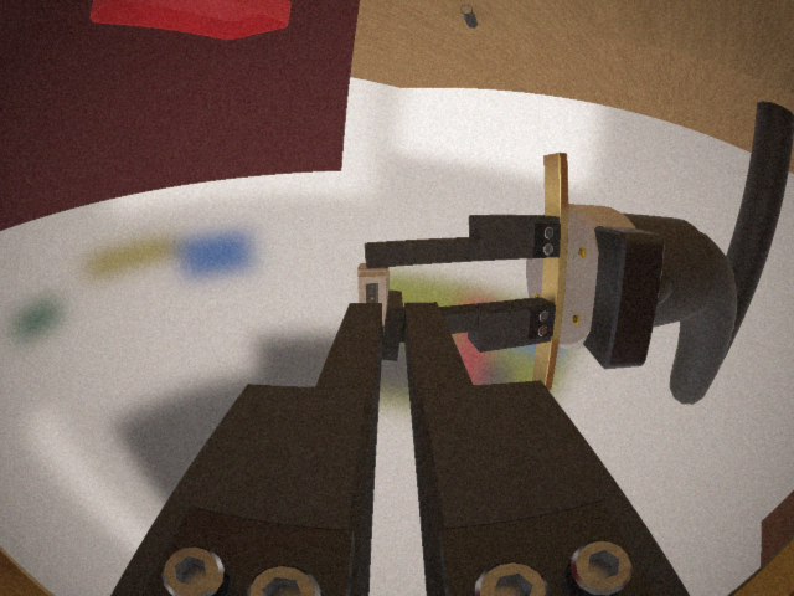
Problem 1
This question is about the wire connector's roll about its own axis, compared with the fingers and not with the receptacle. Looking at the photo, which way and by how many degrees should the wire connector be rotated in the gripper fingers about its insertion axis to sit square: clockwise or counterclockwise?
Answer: counterclockwise, 8°
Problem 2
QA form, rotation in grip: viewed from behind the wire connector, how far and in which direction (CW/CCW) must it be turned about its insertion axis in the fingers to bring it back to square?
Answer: 8° CCW
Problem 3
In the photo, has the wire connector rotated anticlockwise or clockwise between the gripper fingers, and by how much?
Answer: It has rotated 8° clockwise between the fingers.
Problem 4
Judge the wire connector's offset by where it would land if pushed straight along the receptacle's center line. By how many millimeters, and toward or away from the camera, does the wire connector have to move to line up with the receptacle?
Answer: 4 mm away from the camera.
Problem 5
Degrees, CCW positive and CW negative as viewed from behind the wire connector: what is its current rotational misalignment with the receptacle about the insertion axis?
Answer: -8°
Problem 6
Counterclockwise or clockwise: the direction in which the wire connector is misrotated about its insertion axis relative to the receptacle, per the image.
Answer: clockwise
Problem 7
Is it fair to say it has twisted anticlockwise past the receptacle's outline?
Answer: No
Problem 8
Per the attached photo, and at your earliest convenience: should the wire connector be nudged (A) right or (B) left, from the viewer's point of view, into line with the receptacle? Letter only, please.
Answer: B
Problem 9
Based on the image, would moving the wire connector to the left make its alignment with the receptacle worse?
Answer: No
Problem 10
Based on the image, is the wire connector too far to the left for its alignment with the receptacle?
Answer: No
